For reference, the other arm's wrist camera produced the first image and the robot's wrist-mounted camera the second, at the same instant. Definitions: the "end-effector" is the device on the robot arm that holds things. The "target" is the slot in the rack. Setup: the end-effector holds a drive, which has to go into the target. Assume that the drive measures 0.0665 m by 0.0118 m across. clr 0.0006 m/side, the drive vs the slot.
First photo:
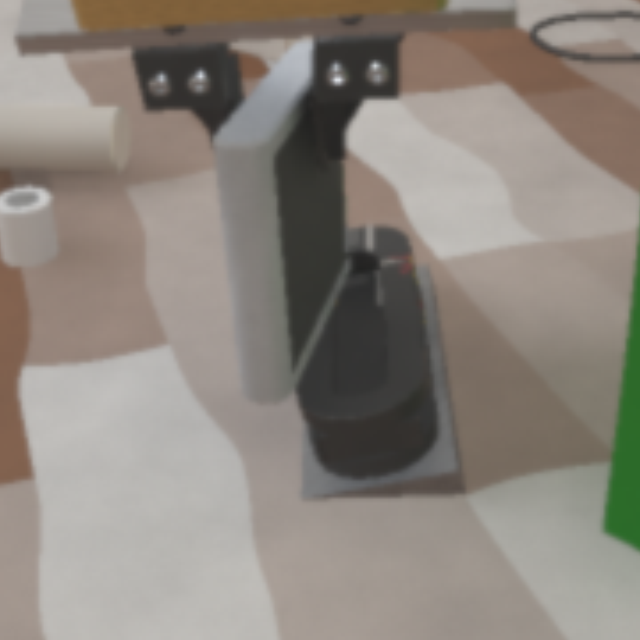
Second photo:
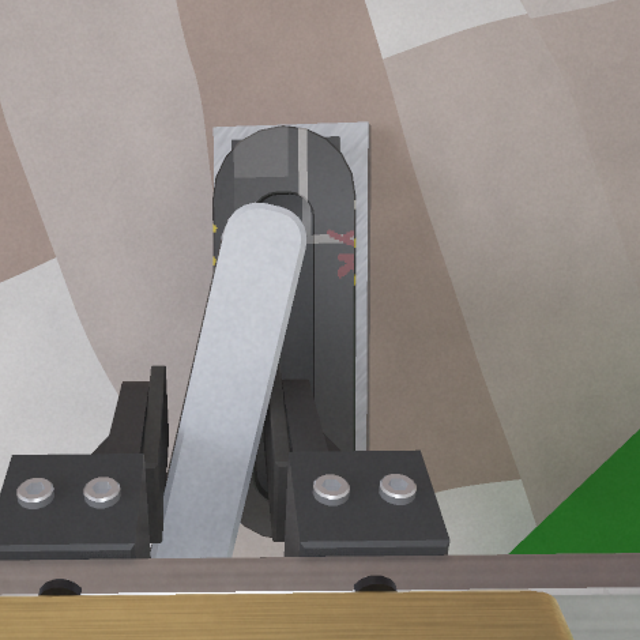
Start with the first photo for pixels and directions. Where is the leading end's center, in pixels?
(300, 327)
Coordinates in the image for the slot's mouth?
(357, 315)
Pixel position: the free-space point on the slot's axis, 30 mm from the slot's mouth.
(329, 209)
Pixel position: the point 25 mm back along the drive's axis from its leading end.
(292, 237)
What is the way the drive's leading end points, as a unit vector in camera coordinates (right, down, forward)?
[0.04, 0.90, 0.43]
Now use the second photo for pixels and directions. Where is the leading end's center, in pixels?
(218, 371)
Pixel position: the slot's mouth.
(283, 350)
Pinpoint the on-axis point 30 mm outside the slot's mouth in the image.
(268, 370)
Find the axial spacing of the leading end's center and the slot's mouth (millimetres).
2
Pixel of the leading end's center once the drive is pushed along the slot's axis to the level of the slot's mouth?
(220, 369)
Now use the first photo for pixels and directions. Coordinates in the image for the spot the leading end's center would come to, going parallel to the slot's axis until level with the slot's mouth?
(302, 335)
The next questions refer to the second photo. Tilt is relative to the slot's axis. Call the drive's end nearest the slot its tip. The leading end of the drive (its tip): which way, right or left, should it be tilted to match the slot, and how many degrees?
Right, 10°
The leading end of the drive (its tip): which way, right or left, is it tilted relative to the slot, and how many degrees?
Left, 10°
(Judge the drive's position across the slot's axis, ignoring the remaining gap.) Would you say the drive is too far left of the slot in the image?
Yes
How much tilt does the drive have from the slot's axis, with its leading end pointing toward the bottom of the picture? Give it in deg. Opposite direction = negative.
0
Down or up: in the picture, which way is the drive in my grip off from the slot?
down
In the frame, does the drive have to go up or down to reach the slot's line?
It has to go up in the frame.
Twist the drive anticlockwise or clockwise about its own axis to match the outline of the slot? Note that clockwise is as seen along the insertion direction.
Anticlockwise
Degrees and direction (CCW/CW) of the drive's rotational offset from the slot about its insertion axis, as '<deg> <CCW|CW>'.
14 CW
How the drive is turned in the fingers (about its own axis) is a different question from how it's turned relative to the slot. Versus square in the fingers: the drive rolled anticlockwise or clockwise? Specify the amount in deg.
14 degrees clockwise
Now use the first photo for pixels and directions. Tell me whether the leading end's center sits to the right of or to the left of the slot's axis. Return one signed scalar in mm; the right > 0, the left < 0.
-14
